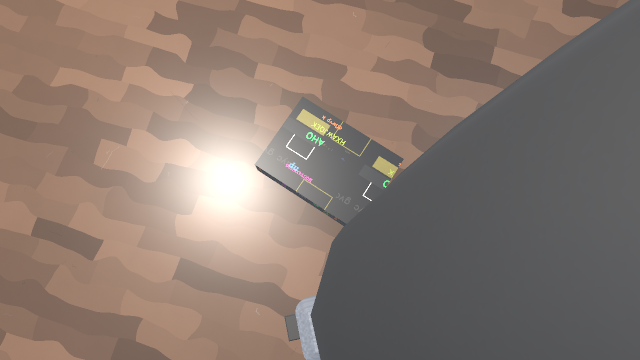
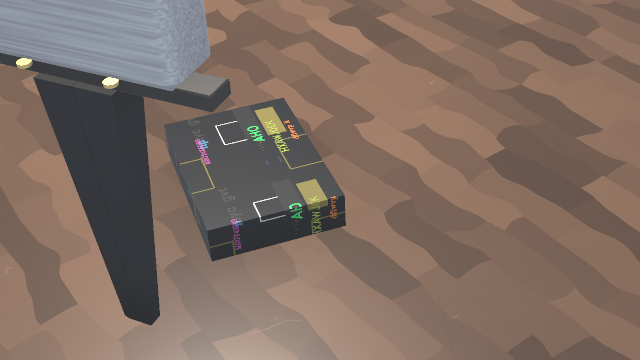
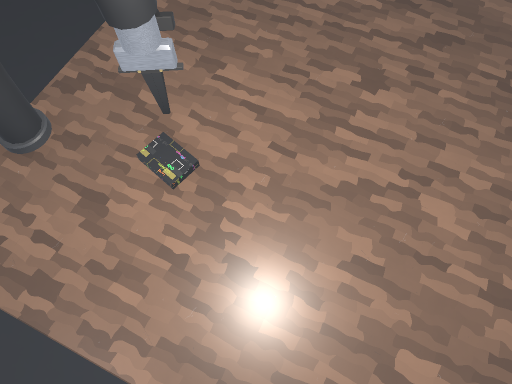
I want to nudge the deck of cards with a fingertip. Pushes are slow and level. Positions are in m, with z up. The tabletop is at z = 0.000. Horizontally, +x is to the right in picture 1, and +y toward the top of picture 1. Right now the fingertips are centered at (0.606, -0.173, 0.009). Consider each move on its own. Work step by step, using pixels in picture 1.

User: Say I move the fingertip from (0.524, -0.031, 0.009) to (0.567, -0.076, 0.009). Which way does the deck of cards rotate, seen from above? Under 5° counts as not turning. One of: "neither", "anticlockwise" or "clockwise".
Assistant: Center of mass: (329, 164)
Path: (256, 108) to (313, 165)
Looking along the push, its line passes 0.009 m right of the center of mass.
Pushing on the right turns it counterclockwise.
Answer: anticlockwise

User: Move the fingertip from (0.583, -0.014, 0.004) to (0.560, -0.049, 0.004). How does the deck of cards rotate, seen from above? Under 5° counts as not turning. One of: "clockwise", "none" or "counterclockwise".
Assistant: Center of mass: (329, 164)
Path: (333, 90) to (304, 132)
Looking along the push, its line passes 0.030 m right of the center of mass.
Pushing on the right turns it counterclockwise.
Answer: counterclockwise

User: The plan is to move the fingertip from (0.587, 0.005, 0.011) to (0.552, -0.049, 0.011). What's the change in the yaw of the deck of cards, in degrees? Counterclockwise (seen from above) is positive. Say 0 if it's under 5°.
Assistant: Center of mass: (329, 164)
Path: (338, 63) to (292, 129)
Looking along the push, its line passes 0.037 m right of the center of mass.
Pushing on the right turns it counterclockwise.
Answer: 24

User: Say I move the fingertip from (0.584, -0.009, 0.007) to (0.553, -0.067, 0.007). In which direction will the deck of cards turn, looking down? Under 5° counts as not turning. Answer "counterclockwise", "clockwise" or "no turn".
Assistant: Center of mass: (329, 164)
Path: (334, 82) to (295, 154)
Looking along the push, its line passes 0.027 m right of the center of mass.
Pushing on the right turns it counterclockwise.
Answer: counterclockwise
